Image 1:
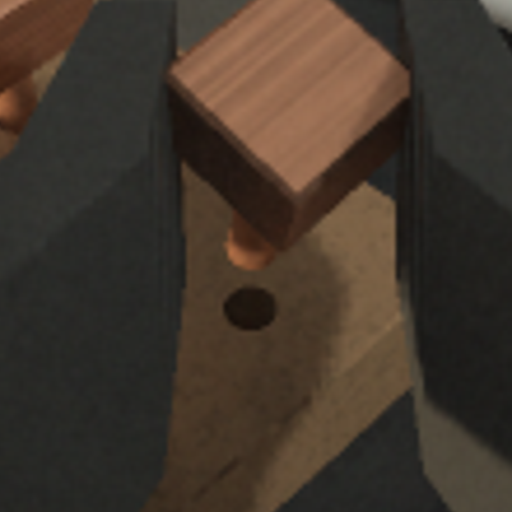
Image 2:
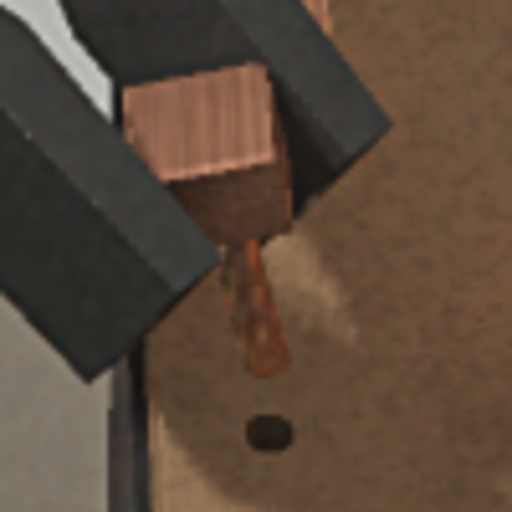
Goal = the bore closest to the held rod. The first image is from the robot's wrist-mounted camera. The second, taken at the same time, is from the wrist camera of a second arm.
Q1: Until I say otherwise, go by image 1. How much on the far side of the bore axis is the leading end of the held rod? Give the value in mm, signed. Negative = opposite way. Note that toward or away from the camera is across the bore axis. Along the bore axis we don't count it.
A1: -0.6

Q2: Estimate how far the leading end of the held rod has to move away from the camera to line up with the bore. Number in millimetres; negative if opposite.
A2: +0.6

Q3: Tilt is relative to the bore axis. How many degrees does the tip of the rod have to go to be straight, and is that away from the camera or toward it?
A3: 15°, toward the camera

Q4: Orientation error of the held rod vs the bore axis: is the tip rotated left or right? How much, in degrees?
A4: Left, 6 deg

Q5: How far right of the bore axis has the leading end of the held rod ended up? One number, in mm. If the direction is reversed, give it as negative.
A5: +0.4

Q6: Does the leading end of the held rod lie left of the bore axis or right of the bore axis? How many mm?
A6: Right, 0.4 mm
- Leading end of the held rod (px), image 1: (252, 247)
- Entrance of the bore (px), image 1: (250, 308)
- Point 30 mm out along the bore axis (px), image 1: (239, 78)
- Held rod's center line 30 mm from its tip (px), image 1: (295, 79)
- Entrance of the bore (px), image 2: (269, 433)
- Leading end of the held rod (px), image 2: (269, 364)
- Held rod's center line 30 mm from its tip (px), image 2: (196, 122)
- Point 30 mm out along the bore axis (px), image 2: (291, 216)
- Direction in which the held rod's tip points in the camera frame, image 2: [0.21, 0.74, 0.63]
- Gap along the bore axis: 9.9 mm
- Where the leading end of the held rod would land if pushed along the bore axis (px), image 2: (262, 433)
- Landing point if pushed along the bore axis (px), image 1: (255, 313)
